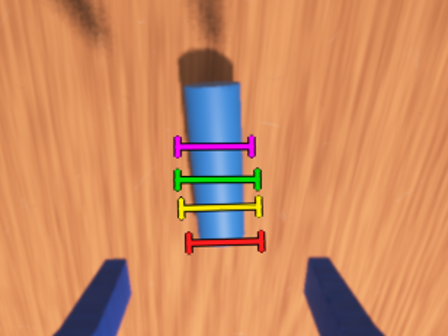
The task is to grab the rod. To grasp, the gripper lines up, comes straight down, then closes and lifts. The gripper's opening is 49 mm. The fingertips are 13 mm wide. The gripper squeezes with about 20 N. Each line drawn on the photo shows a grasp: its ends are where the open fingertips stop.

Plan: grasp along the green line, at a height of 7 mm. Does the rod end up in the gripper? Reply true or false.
true
